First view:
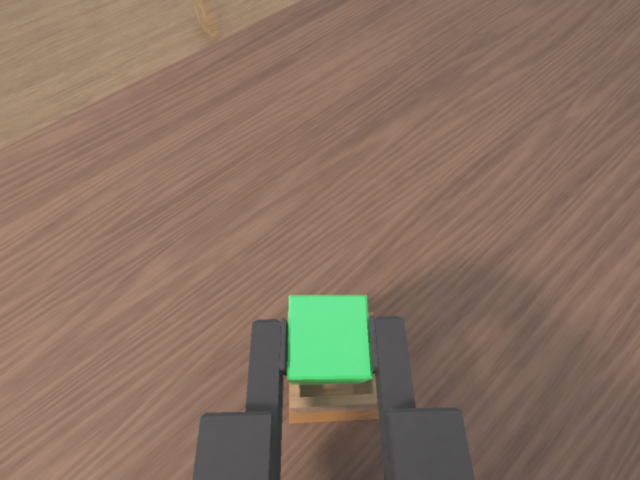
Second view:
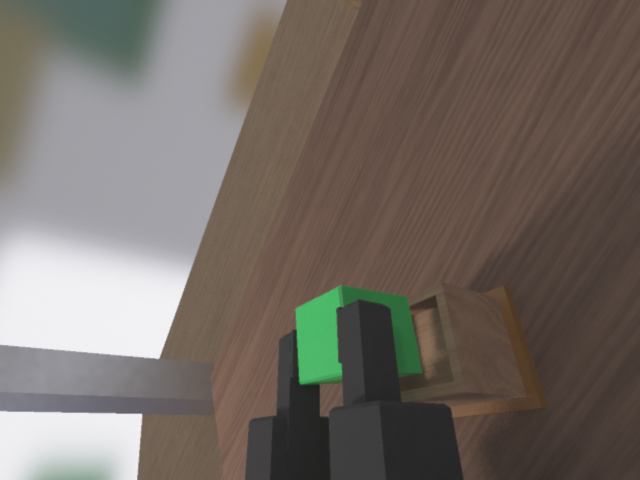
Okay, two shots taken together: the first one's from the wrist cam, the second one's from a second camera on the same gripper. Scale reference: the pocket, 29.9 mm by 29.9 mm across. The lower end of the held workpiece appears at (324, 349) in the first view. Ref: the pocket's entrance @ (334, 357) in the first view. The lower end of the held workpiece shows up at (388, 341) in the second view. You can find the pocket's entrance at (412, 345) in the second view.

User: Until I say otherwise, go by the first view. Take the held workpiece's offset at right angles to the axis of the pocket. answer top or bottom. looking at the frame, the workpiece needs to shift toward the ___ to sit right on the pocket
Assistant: bottom
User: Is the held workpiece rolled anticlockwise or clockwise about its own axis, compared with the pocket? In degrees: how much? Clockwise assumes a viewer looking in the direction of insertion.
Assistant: Clockwise, 1.5°
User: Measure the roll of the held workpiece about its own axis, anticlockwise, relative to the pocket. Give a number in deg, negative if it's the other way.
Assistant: -1.5
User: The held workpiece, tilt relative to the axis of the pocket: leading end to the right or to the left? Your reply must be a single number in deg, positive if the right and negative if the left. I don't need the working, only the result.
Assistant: -3.8
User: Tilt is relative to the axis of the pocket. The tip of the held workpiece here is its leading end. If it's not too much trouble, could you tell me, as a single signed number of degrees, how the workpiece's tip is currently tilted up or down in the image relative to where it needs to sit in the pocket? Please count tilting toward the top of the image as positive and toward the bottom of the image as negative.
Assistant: +4.5°
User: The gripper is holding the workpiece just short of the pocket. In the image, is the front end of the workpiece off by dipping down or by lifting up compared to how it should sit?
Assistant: up
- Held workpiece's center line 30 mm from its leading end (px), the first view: (328, 336)
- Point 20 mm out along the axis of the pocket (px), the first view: (334, 346)
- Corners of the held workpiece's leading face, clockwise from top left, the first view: (294, 318), (353, 318), (356, 381), (293, 382)
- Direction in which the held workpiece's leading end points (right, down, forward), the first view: [-0.04, 0.42, 0.91]
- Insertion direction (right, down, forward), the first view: [0.03, 0.49, 0.87]
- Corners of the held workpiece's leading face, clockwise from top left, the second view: (362, 317), (407, 299), (421, 370), (370, 380)
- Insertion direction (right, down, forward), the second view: [0.85, 0.25, 0.47]
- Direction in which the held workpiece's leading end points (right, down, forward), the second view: [0.80, 0.21, 0.56]
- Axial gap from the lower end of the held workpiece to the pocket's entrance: 8.2 mm
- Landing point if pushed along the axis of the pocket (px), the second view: (404, 343)
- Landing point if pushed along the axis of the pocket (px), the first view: (324, 353)
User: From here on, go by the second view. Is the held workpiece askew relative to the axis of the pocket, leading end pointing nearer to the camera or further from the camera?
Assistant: Further
